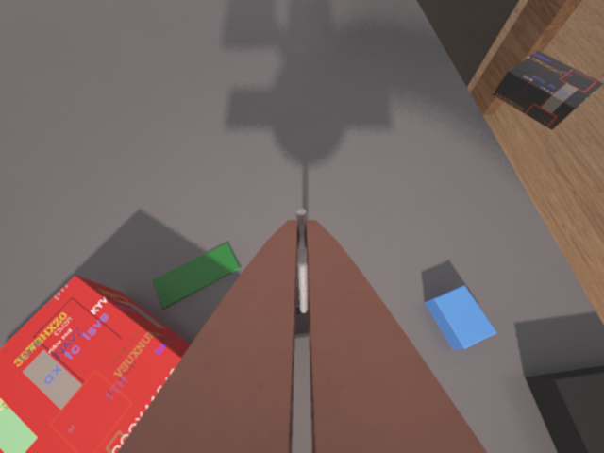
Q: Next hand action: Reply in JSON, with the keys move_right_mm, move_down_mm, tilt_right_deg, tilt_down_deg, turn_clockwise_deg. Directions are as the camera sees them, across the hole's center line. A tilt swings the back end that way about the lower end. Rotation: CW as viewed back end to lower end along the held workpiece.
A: {"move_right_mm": -3.3, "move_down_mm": -0.4, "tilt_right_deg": 1, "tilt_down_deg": 18, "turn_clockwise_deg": -8}
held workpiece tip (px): [303, 310]
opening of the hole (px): [298, 310]
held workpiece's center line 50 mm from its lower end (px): [302, 259]
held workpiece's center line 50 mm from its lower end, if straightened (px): [304, 290]
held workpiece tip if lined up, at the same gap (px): [298, 309]
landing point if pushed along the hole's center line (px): [303, 310]
